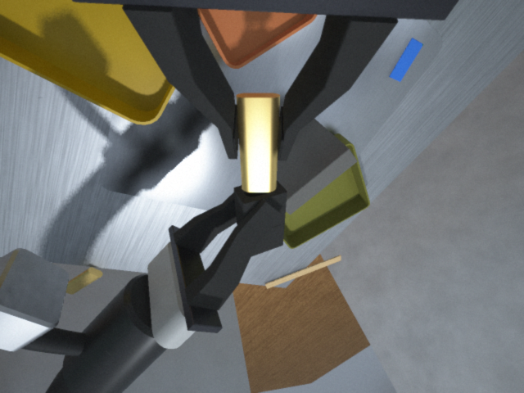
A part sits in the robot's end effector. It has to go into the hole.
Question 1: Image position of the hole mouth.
x=260, y=189
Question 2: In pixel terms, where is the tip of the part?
x=259, y=187
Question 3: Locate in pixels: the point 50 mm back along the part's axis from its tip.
x=258, y=105
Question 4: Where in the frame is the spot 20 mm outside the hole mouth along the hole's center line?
x=259, y=163
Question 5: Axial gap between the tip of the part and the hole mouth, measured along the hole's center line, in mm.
7.8 mm
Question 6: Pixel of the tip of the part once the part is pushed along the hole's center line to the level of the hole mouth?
x=259, y=197
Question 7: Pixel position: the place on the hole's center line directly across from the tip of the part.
x=260, y=180
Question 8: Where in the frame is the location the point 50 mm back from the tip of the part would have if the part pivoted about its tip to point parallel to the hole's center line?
x=258, y=105
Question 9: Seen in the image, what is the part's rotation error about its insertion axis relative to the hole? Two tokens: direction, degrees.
clockwise 25
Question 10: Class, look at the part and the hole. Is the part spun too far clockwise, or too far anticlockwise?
clockwise
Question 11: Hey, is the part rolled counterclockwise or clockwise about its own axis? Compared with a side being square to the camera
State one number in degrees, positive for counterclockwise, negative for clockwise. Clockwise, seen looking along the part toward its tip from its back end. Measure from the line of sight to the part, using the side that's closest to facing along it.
-1
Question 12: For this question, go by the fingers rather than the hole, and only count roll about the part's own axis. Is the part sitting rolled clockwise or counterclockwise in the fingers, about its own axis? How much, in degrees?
0 deg
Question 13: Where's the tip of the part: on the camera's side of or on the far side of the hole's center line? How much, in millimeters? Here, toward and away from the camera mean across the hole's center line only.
camera's side, 8.6 mm
